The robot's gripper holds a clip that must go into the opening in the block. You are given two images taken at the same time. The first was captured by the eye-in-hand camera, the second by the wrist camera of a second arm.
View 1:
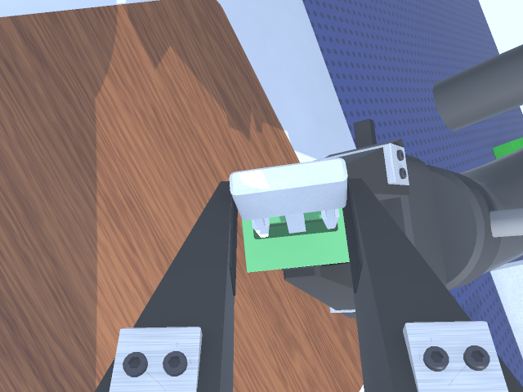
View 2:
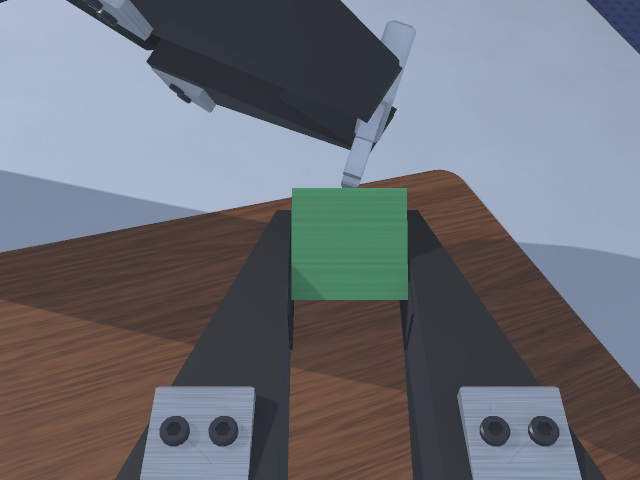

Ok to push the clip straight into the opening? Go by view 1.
Not yet. Swing the clip's tail end 6° right and 18° toward the bottom of the picture, pivoting on its leading end. Then push it straight in.
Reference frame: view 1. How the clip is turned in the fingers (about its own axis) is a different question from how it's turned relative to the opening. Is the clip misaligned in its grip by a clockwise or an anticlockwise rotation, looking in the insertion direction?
Anticlockwise
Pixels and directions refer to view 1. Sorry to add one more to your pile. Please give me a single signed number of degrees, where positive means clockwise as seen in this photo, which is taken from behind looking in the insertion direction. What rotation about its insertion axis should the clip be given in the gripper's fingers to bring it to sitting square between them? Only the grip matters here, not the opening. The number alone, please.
4
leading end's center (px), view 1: (296, 226)
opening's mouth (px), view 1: (295, 227)
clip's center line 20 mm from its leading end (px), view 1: (292, 202)
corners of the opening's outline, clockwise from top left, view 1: (252, 224), (336, 216), (338, 231), (254, 239)
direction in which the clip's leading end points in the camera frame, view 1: [0.13, 0.43, 0.90]
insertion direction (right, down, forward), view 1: [0.02, 0.13, 0.99]
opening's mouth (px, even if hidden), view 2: (348, 200)
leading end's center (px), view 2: (348, 187)
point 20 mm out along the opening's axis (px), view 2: (348, 121)
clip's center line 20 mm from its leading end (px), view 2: (373, 114)
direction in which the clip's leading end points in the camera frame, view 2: [-0.32, 0.94, -0.16]
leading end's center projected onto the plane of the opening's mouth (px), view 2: (349, 200)
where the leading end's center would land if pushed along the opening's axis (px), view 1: (296, 227)
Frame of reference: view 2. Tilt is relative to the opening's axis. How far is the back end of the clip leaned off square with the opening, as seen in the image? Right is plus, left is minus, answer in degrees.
18°
